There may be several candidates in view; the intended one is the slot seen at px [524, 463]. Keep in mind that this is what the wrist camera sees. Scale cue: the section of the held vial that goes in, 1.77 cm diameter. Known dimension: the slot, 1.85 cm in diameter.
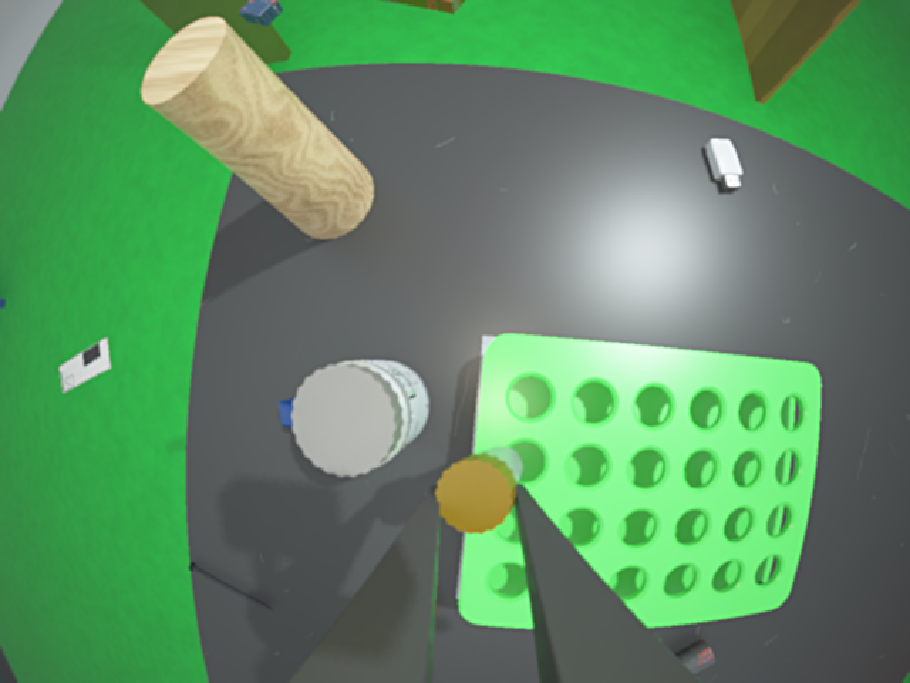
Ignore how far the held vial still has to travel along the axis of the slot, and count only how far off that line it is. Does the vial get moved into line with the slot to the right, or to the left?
right
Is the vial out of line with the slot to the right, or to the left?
left
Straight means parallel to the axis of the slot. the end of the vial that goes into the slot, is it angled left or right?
right
